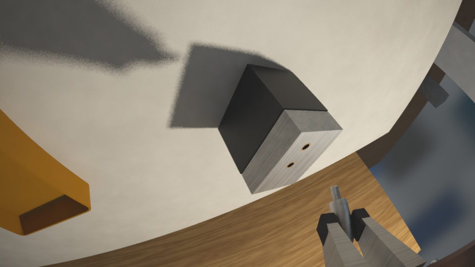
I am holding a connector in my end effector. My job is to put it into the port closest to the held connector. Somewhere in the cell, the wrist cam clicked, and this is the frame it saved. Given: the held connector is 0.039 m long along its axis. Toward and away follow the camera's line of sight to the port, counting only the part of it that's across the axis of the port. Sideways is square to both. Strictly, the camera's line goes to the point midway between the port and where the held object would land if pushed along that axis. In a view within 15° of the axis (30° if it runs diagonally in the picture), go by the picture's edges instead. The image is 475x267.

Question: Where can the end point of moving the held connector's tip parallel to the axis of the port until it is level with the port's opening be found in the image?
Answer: (306, 146)

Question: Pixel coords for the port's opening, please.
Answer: (305, 146)

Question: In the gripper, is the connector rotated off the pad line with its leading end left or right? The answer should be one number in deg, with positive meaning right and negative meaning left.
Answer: 0.0

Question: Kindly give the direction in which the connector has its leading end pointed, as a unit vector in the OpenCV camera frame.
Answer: [-0.02, -0.77, 0.63]

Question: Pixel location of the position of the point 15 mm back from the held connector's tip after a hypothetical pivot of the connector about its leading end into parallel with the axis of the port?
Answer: (346, 205)

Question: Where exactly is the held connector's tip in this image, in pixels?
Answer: (334, 186)

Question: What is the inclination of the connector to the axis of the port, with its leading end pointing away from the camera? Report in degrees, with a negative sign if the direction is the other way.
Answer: 13.7

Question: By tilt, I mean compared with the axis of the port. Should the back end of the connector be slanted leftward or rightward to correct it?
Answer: It should be slanted rightward.

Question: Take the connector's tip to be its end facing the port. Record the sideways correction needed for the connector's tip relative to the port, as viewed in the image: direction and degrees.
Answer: Left, 18.0°

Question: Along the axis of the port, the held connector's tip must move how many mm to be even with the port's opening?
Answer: 35 mm
